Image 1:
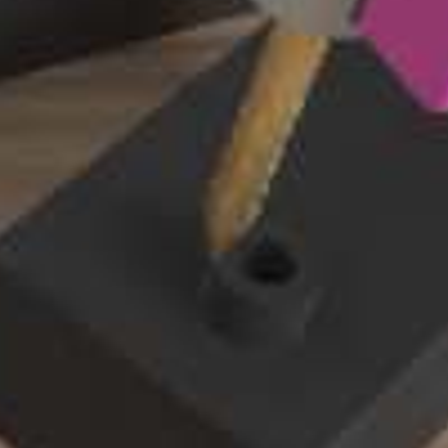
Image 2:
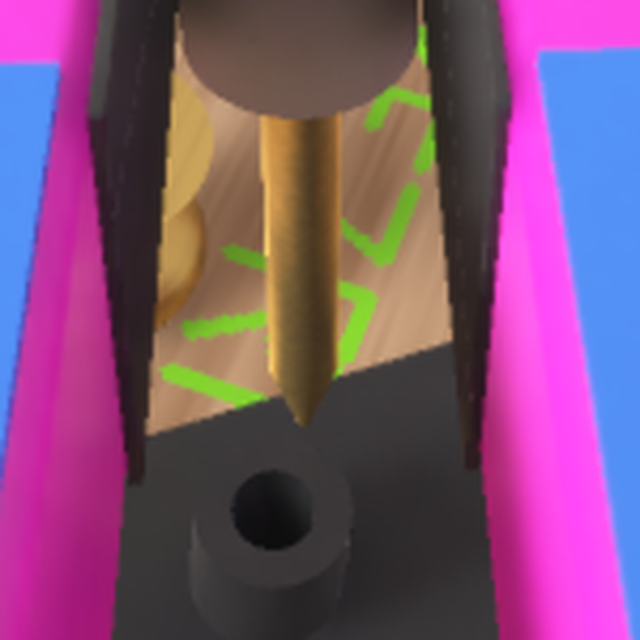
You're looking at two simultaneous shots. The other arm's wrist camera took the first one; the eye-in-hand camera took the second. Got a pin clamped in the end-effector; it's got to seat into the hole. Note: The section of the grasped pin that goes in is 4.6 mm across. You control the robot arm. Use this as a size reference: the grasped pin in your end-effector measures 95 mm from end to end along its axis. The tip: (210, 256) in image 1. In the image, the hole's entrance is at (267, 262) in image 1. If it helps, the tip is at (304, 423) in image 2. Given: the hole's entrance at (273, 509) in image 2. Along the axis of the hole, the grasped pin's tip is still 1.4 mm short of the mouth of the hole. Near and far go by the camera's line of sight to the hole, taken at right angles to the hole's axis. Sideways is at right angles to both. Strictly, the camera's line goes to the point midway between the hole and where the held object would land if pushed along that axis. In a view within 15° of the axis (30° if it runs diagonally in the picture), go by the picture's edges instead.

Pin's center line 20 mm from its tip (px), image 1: (266, 119)
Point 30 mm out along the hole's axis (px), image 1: (339, 31)
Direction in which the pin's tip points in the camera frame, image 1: [-0.03, 0.62, 0.79]
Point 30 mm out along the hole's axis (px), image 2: (308, 197)
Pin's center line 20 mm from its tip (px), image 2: (302, 230)
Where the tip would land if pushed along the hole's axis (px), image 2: (302, 435)
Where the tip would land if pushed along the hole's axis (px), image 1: (208, 265)
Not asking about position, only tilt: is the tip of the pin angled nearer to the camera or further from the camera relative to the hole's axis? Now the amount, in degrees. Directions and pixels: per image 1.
2.3° further
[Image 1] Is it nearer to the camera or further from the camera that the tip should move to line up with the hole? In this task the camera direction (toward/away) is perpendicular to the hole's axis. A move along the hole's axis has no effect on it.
Further
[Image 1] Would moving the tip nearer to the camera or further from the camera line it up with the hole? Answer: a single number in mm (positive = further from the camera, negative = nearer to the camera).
2.4
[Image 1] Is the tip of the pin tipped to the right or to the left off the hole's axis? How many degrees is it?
4.1° left
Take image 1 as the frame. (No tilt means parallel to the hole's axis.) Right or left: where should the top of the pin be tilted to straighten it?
left
